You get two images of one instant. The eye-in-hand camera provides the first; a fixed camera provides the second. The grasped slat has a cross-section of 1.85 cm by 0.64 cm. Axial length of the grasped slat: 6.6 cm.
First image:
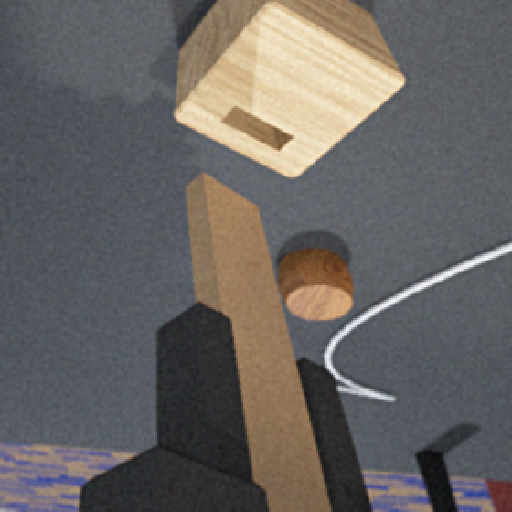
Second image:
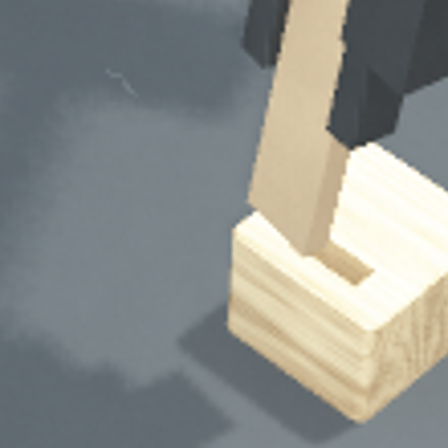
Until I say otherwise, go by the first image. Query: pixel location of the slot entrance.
[257, 129]
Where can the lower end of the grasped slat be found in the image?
[221, 196]
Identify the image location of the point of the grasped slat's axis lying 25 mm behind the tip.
[237, 286]
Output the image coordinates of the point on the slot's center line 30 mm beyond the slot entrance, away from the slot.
[268, 223]
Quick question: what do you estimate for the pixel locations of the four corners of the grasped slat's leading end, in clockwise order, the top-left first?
[185, 186], [203, 171], [257, 206], [239, 219]
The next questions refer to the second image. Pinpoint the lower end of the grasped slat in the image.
[286, 225]
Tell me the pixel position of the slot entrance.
[332, 255]
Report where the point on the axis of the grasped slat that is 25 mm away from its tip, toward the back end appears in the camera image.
[307, 137]
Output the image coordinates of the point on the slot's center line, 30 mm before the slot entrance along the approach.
[342, 155]
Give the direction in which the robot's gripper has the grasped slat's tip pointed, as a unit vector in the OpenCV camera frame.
[-0.18, 0.68, 0.71]
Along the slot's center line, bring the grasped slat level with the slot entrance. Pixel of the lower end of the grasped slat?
[282, 277]
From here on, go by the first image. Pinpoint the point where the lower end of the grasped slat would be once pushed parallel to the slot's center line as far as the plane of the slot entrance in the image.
[220, 150]
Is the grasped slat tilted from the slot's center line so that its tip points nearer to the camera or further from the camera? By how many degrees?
2.2 deg further
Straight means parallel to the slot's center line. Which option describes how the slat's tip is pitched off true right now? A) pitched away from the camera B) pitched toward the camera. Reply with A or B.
A
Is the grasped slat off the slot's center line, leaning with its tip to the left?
yes
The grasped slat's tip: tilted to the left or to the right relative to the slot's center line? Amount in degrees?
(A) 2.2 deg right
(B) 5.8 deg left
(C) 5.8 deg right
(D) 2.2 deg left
B
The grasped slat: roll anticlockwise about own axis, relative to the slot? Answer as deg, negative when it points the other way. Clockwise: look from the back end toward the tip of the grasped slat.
-9.2
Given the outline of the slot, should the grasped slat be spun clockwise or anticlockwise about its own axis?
anticlockwise
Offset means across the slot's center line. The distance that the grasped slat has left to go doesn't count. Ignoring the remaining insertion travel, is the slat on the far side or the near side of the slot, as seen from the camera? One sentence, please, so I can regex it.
It is on the far side.
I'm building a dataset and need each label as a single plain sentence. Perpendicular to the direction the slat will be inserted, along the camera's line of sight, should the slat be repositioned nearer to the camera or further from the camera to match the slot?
It should be repositioned nearer to the camera.
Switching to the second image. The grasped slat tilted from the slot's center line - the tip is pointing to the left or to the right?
left
